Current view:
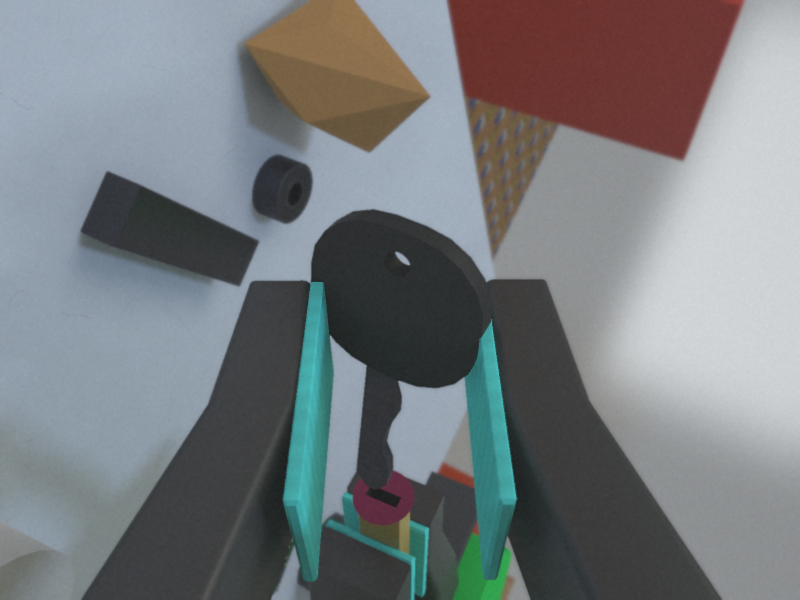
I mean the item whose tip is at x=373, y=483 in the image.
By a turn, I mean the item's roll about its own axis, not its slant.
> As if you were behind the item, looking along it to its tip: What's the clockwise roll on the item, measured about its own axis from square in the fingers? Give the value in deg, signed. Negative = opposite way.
+28

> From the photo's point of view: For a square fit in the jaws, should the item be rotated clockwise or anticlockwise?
Anticlockwise
